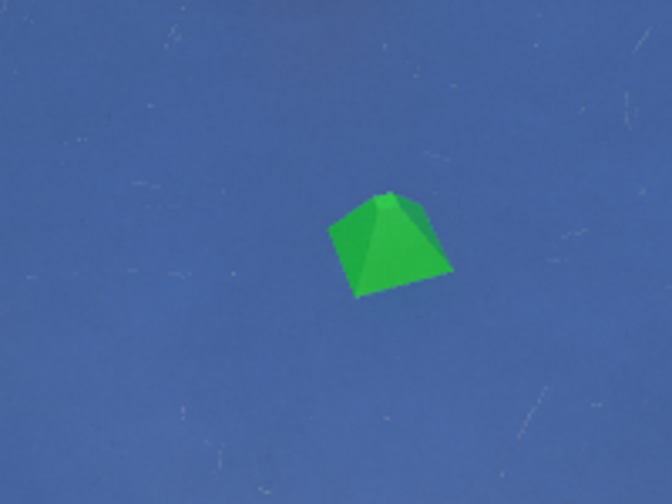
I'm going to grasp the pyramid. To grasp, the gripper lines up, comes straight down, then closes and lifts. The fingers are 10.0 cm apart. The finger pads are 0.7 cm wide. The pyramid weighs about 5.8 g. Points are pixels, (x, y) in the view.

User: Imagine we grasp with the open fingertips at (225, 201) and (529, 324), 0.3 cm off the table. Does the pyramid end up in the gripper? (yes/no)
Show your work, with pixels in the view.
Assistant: Way in: clear.
The fingers overlap it by 1.4 cm from their tips.
They meet a corner or a slope.
That's too steep for friction to hold.
Answer: no
